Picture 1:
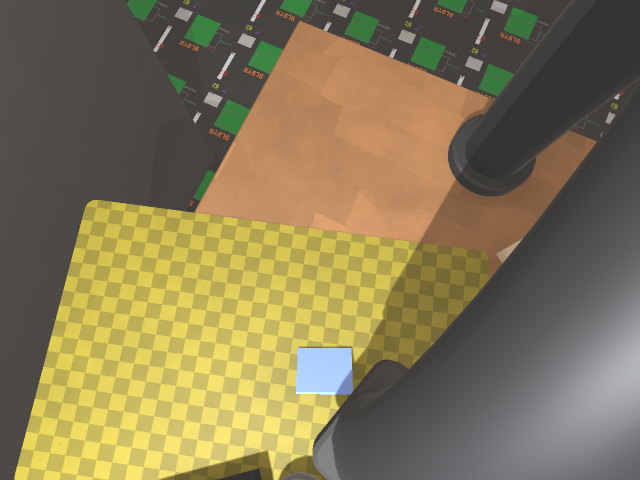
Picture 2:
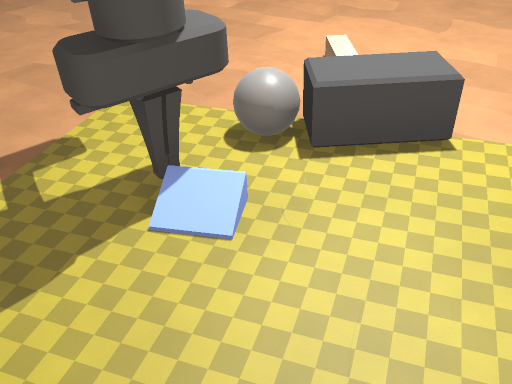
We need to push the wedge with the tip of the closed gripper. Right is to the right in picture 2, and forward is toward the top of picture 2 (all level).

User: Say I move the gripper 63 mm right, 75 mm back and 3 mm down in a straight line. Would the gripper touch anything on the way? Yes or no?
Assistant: Yes
